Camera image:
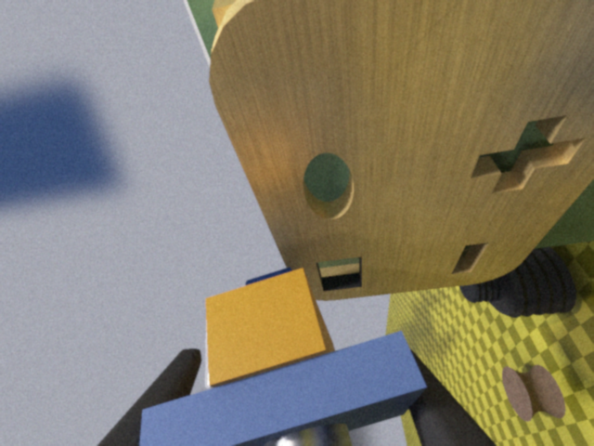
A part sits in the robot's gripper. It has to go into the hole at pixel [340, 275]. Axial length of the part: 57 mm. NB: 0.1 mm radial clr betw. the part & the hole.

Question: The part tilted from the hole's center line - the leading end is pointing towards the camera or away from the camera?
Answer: Away
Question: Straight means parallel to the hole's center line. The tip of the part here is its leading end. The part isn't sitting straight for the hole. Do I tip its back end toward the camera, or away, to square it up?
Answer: Away
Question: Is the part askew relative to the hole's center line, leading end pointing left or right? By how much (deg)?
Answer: Left, 10.2°
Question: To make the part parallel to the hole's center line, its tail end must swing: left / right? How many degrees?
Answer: Left, 10.2°
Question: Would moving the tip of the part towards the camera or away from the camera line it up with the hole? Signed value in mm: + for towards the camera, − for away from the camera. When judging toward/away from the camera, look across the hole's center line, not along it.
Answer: -4.2
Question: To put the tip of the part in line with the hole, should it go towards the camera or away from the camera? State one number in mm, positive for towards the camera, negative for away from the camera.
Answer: -4.2
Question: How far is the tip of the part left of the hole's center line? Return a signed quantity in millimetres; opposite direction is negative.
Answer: 20.9
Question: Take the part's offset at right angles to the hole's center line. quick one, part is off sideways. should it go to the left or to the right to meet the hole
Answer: to the right
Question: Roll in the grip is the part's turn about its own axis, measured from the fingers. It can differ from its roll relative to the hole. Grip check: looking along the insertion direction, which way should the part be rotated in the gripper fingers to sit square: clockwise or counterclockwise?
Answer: Clockwise
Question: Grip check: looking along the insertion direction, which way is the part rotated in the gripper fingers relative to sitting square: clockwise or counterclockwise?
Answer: Counterclockwise
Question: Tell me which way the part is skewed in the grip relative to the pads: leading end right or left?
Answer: Left
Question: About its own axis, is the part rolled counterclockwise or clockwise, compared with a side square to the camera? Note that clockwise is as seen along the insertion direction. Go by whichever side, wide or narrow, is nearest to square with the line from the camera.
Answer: Counterclockwise
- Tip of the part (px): [277, 288]
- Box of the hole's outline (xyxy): [315, 256, 362, 291]
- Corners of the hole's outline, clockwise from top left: [315, 262], [361, 256], [362, 286], [323, 291]
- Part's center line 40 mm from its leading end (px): [308, 439]
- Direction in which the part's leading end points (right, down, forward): [-0.22, -0.75, 0.62]
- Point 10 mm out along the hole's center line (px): [345, 304]
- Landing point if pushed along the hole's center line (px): [277, 274]
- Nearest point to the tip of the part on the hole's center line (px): [342, 289]
